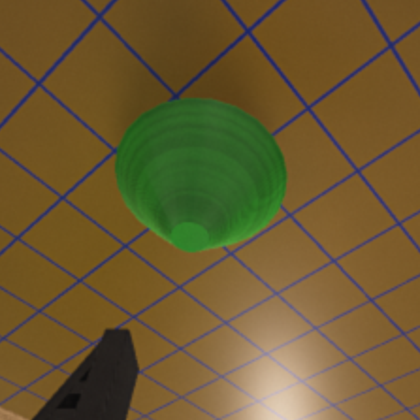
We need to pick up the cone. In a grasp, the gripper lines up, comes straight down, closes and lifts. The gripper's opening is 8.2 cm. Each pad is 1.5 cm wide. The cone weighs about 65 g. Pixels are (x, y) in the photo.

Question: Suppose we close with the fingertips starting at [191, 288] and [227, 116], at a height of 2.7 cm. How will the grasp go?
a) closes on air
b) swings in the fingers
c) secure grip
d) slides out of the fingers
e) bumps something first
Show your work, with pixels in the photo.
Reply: Way in: clear.
The fingers overlap it by 1.3 cm from their tips.
They meet a corner or a slope.
That's too steep for friction to hold.
Answer: d
